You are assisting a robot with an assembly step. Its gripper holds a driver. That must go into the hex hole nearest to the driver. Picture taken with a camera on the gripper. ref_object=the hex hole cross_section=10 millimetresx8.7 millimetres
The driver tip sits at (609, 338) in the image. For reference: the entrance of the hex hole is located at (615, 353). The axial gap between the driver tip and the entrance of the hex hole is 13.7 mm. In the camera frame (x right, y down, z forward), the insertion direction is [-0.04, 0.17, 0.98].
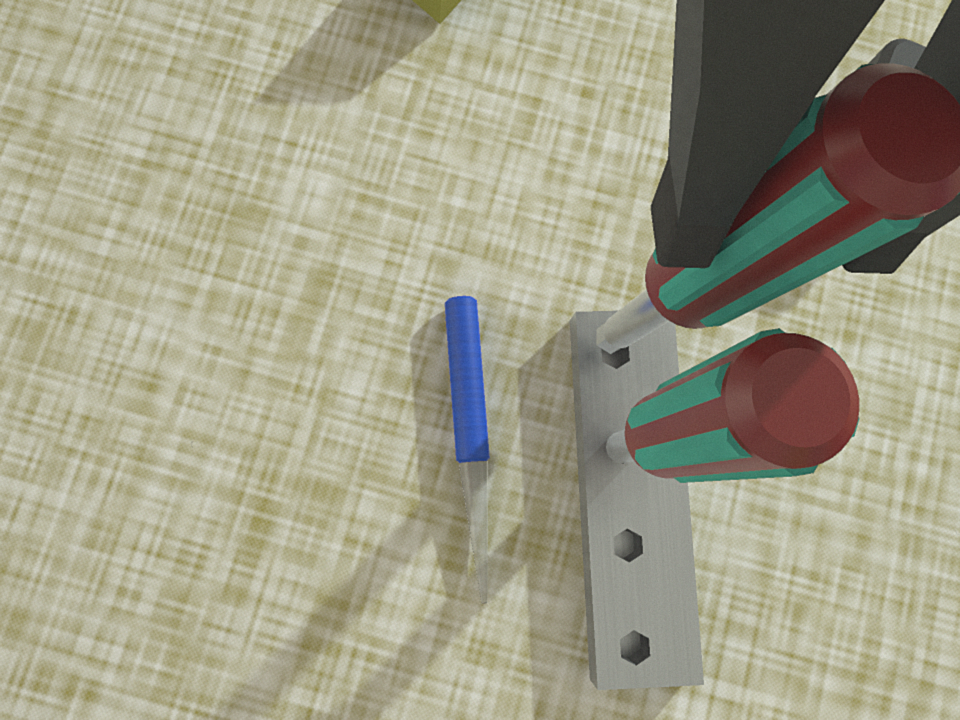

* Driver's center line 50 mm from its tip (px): (671, 295)
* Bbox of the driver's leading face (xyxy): [597, 325, 621, 351]
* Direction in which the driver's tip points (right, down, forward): [-0.12, 0.17, 0.98]
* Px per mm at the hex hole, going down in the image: 3.2
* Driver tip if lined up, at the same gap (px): (625, 344)

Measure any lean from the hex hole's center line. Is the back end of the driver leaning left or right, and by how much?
Right, 5°

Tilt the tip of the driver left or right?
Right

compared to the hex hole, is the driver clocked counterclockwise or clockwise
clockwise

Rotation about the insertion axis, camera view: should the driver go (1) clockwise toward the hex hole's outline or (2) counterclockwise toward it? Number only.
2

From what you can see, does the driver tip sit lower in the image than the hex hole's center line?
No

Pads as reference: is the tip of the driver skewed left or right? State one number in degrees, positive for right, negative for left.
-5
